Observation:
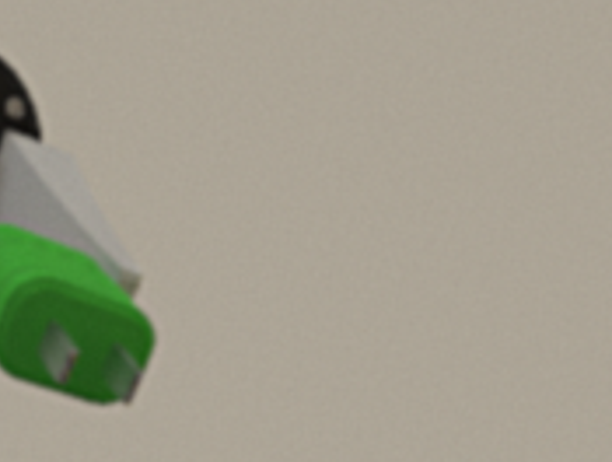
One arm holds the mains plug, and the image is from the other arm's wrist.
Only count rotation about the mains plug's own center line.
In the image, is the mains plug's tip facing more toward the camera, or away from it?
Toward
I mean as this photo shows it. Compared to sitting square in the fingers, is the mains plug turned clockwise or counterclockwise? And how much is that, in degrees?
Clockwise, 3 degrees
